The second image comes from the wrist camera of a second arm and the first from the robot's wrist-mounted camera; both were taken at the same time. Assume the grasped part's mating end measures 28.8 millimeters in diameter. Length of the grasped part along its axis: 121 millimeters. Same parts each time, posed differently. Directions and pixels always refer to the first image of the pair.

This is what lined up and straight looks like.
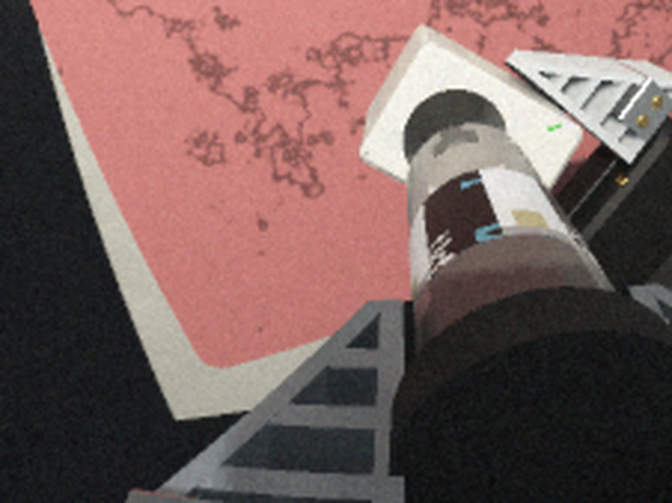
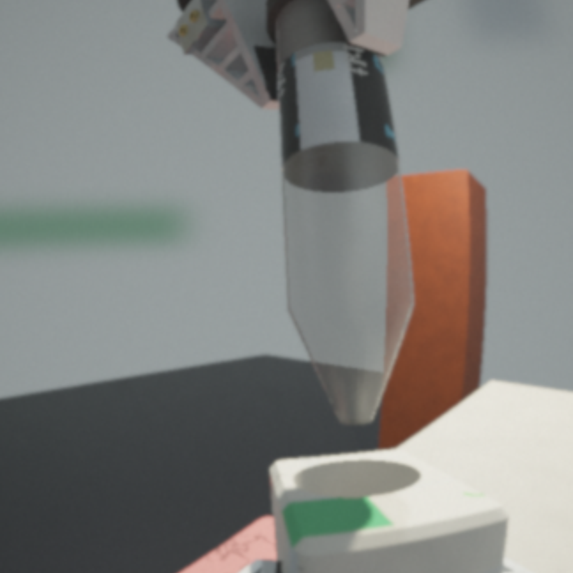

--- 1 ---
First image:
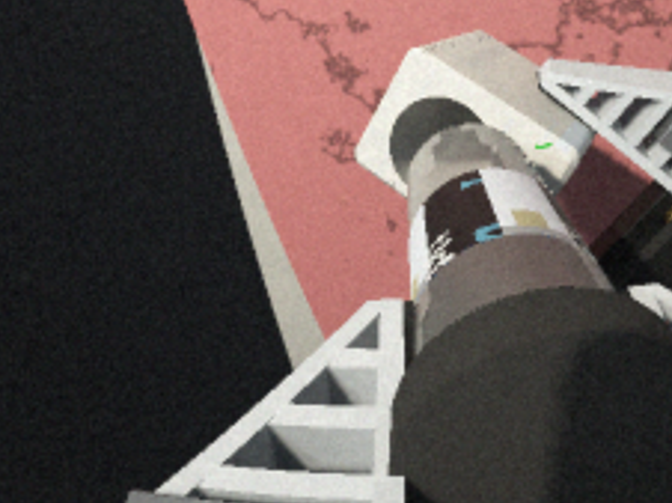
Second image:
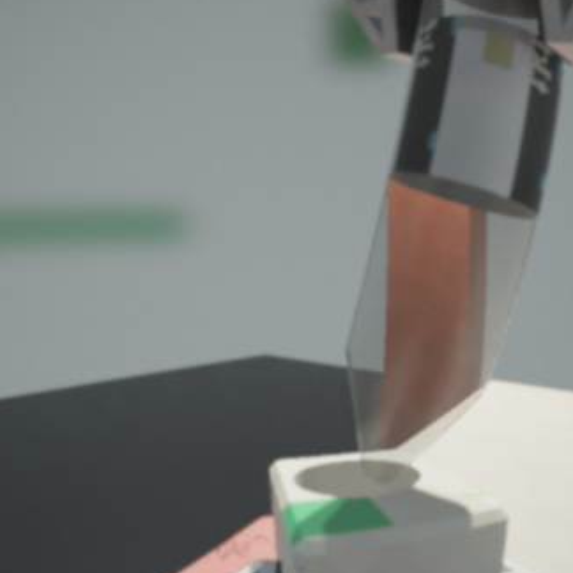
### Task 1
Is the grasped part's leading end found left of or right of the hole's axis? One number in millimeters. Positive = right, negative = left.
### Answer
6.3

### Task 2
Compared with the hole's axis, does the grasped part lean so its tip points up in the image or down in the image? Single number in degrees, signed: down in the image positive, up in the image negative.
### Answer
0

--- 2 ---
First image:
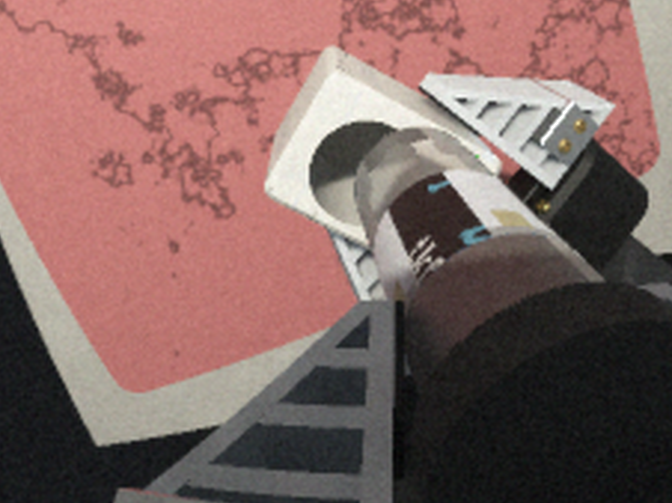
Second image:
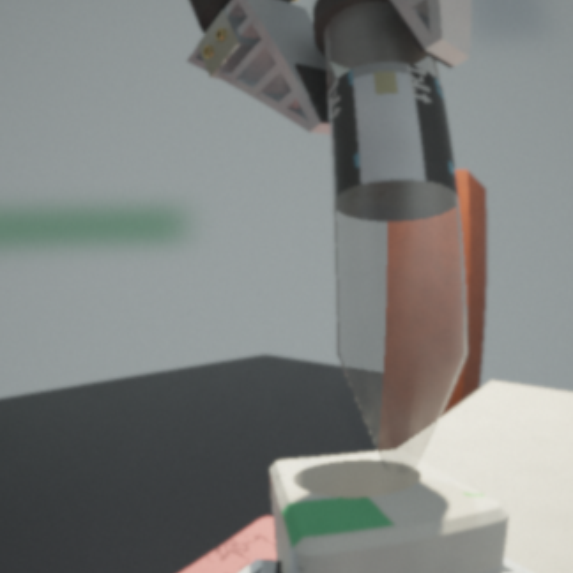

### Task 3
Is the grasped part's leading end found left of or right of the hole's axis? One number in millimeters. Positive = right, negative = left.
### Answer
9.8

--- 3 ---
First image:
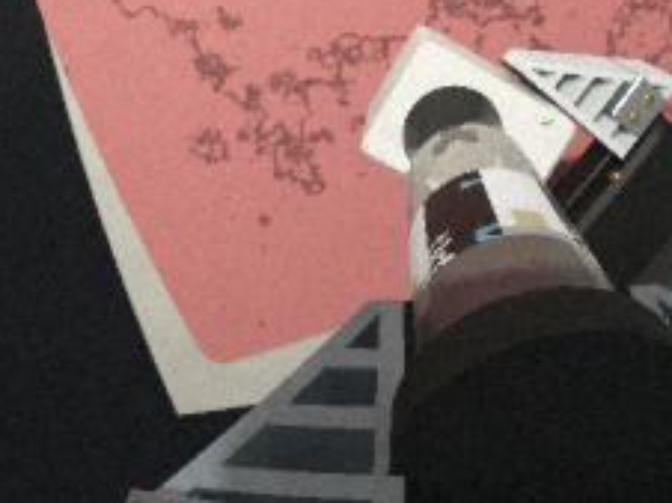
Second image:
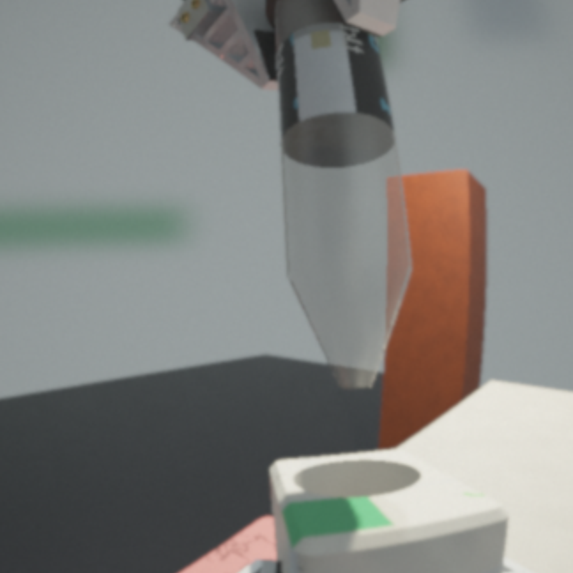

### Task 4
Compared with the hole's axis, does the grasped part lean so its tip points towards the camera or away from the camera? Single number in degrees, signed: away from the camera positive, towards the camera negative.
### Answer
0

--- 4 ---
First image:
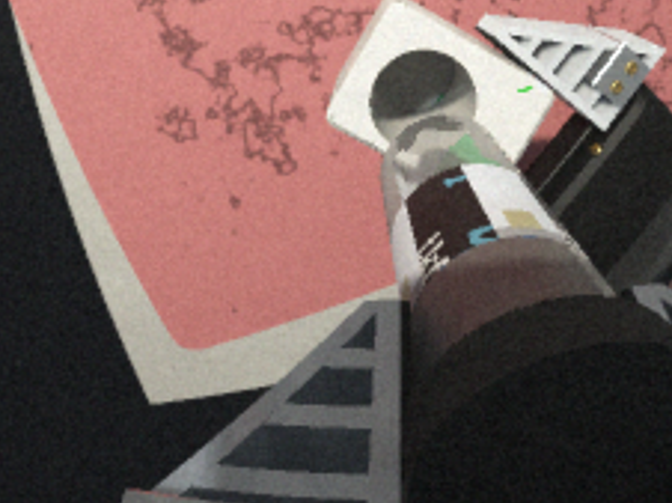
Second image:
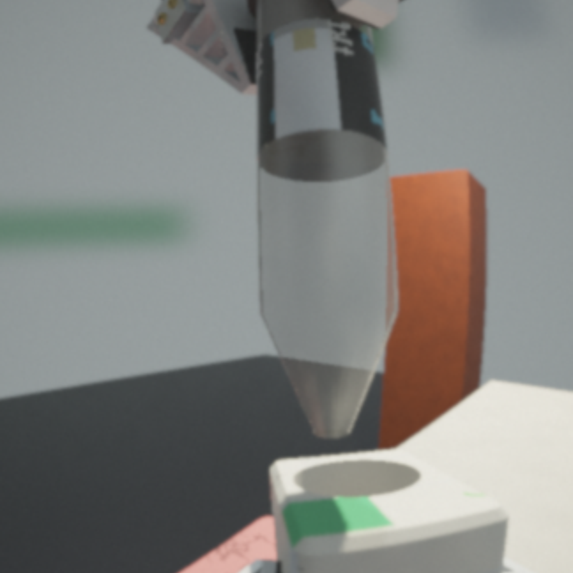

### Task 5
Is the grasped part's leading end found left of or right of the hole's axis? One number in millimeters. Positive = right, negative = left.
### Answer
0.6

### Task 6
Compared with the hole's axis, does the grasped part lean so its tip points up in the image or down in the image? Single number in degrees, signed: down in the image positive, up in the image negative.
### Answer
-1
